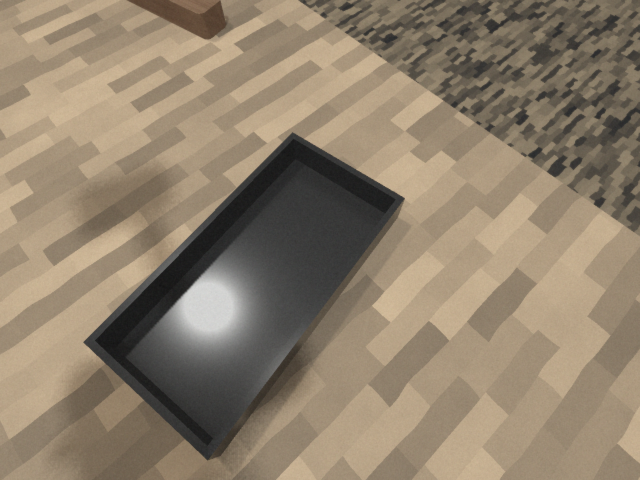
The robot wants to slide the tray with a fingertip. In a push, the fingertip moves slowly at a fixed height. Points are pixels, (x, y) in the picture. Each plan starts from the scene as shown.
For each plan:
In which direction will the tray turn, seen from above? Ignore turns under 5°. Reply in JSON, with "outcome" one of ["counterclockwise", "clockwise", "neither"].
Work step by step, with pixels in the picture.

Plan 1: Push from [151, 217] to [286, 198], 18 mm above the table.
Center of mass: [262, 274]
Looking along the push, its line passes 44 mm left of the center of mass.
Pushing on the left turns it clockwise.
Answer: {"outcome": "clockwise"}

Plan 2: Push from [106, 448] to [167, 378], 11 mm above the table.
Center of mass: [262, 274]
Looking along the push, its line passes 1 mm left of the center of mass.
That leaves almost no lever to turn it.
Answer: {"outcome": "neither"}

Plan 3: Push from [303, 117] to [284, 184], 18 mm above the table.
Center of mass: [262, 274]
The line of the push goes through the center of mass.
That leaves almost no lever to turn it.
Answer: {"outcome": "neither"}
